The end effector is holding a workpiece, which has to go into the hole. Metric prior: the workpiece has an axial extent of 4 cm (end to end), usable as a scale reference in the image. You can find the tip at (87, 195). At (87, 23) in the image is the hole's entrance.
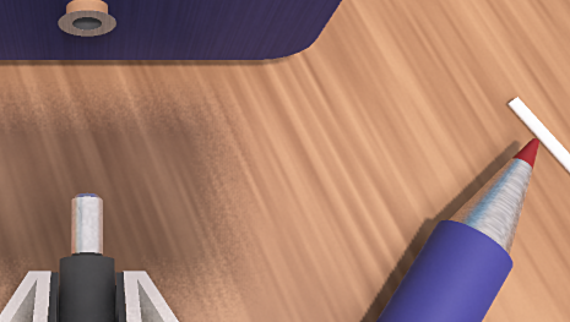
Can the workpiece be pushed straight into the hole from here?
Yes. It's lined up and straight, so guide it straight in.
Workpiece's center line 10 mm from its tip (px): (87, 253)
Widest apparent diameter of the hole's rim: 29 px
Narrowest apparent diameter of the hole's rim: 13 px
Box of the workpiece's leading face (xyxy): [76, 193, 97, 198]
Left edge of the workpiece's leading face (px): (76, 195)

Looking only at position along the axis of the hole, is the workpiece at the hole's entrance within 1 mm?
No
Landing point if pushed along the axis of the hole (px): (87, 23)
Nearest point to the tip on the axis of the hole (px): (87, 195)
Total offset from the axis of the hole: 0.00 cm
